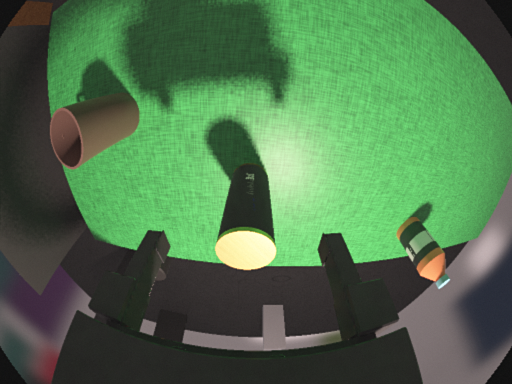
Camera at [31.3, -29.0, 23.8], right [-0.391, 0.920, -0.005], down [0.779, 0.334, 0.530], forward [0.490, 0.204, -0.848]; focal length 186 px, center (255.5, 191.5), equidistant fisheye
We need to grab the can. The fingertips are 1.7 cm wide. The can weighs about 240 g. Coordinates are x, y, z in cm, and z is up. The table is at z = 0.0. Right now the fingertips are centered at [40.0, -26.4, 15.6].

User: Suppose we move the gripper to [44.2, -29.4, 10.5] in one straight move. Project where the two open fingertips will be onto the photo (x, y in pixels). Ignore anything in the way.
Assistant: [156, 218] and [256, 222]

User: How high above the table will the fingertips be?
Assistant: 10.5 cm

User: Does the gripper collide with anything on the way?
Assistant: Yes.

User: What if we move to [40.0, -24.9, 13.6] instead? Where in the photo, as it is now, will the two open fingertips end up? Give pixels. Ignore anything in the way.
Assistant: [193, 227] and [328, 227]

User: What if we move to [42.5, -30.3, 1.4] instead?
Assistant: [179, 165] and [254, 164]

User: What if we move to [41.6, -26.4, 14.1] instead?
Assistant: [172, 237] and [304, 240]

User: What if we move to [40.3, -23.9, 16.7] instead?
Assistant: [195, 264] and [347, 261]
